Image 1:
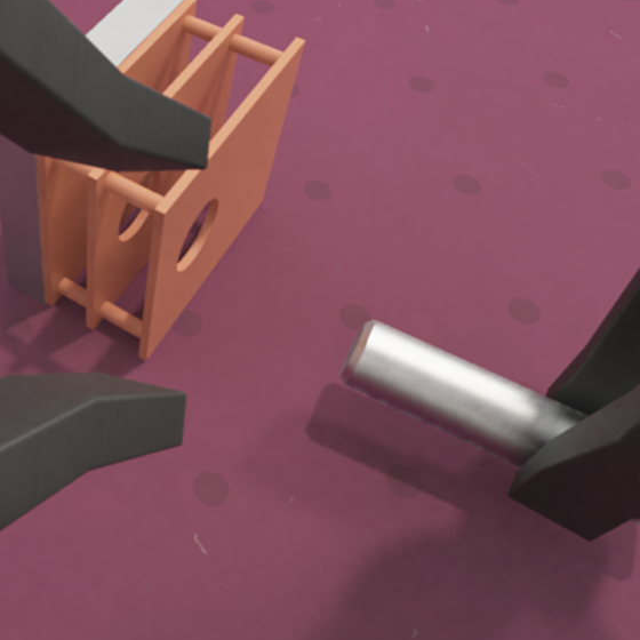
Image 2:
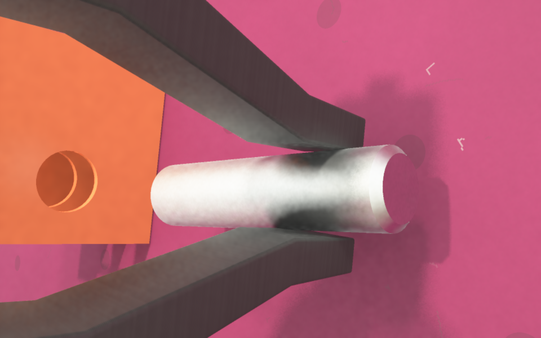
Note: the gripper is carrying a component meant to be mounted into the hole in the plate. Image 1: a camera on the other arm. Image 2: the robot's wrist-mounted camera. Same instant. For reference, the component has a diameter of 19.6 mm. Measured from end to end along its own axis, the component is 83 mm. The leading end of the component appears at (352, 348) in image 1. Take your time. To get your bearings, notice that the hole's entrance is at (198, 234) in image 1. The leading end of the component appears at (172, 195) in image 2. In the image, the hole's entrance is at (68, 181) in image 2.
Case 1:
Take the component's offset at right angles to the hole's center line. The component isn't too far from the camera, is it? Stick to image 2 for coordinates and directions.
Yes, it is.
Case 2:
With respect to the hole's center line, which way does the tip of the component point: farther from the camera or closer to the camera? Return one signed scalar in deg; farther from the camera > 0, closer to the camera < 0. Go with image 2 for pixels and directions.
-3
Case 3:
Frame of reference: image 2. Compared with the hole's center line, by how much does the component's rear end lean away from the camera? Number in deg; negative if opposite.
3
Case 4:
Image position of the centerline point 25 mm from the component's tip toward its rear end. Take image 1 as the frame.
(443, 390)
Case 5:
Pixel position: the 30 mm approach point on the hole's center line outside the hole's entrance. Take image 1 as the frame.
(295, 283)
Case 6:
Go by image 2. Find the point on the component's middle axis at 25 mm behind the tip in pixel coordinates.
(223, 193)
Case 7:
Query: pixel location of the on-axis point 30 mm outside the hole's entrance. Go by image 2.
(104, 186)
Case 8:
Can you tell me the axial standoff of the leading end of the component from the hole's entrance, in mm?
50.4
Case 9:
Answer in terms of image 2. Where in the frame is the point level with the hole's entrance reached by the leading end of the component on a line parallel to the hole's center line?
(102, 185)
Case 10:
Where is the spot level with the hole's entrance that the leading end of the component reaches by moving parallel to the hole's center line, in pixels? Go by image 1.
(191, 265)
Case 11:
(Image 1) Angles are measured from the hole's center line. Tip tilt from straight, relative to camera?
6° toward the camera.
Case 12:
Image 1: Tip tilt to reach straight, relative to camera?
6° away from the camera.
